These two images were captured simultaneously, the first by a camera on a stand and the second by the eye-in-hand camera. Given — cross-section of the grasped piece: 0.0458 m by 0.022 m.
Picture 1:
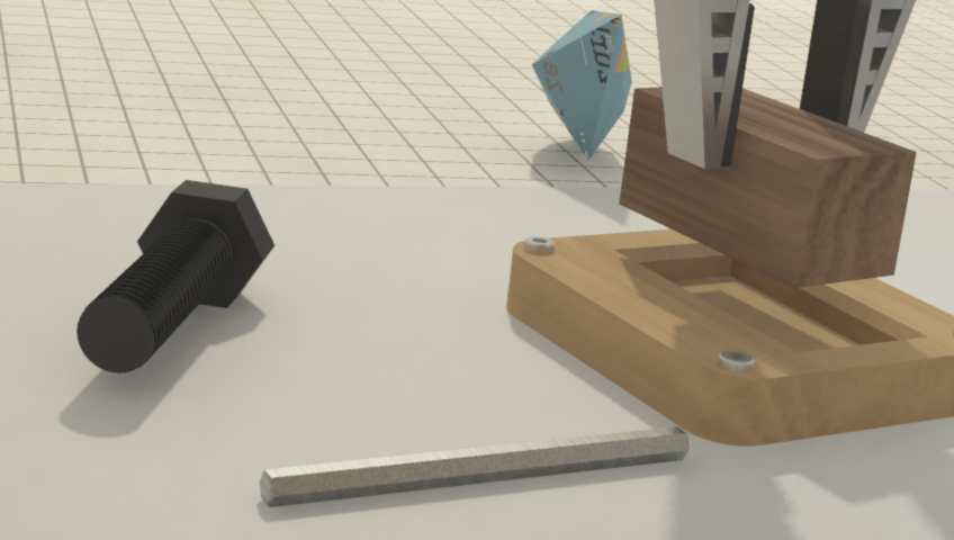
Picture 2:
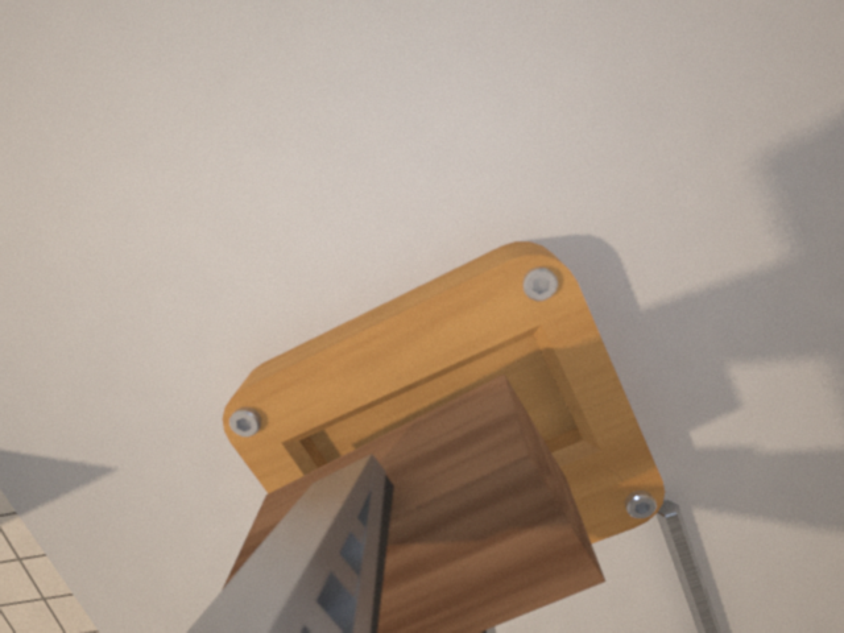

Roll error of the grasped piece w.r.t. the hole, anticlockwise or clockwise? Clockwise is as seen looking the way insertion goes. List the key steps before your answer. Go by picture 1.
Across its leading end, its midline runs from (701, 244) to (799, 233)
Matched to the hole, that would run from (699, 242) to (801, 234)
So it's rolled about 3° anticlockwise
Final answer: anticlockwise

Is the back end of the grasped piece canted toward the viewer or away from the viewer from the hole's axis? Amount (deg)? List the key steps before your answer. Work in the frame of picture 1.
If it were straight, the grasped piece would be seen about 74° from end-on
It's seen about 74° from end-on
Its back end leans 74 - 74 = 0°
Final answer: 0°

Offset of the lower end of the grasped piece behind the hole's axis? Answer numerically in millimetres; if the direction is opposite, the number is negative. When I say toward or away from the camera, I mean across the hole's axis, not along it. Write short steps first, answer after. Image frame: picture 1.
Picture 1: leading end at (751, 238), hole at (764, 291)
Picture 2: leading end at (413, 485), hole at (440, 446)
Let g be the gap along the axis, d the offset away from picture 1's camera, and s the offset to the right in picture 1
s ≈ -3.5 mm
In picture 1 it looks 8.5 mm out along the axis: 0.95 g + 0.3 d = 8.5
In picture 2 it looks -4.6 mm across the axis (right is positive): -0.97 d + 0.26 s = -4.6
Solving: g = 7.7 mm, d = 3.8 mm
Final answer: 3.8

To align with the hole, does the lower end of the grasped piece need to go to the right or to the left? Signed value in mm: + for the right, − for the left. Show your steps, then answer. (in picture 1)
Leading end at (751, 238), hole at (764, 291)
Gap along the axis ≈ 7.7 mm
Pushed straight in, it lands at (744, 281)
Its miss has a component of 21.0 px to the left
Scale that way ≈ 5.94 px/mm
Offset = 21.0 / 5.94 = 3.5 mm
Final answer: 3.5
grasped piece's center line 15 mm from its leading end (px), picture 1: (764, 153)
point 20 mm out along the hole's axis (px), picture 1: (782, 177)
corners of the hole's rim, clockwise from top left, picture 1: (629, 252), (734, 243), (911, 333), (799, 346)
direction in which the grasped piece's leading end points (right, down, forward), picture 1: [-0.10, 0.95, 0.31]
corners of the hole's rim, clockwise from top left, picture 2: (296, 446), (535, 339), (586, 446), (359, 537)
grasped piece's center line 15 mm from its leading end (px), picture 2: (409, 555)
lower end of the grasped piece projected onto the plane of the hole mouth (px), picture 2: (415, 458)
